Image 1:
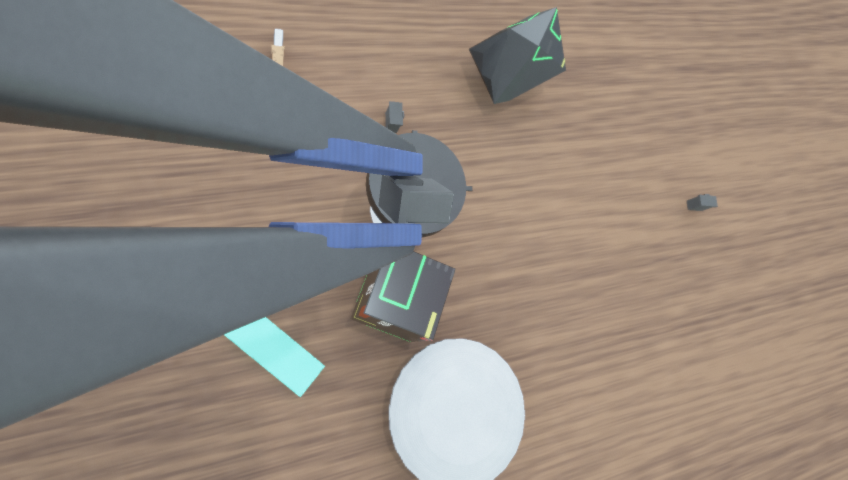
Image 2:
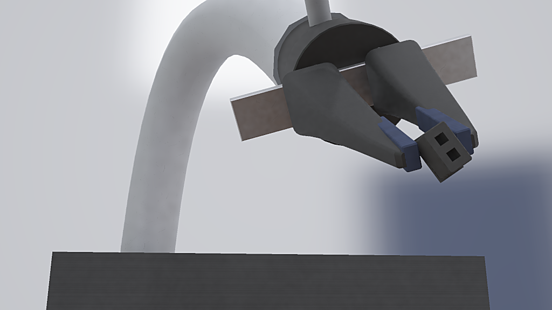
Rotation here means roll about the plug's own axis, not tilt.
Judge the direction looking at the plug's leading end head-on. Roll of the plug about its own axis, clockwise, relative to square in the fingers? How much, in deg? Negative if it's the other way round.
-18.7
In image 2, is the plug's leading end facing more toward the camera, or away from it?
Toward
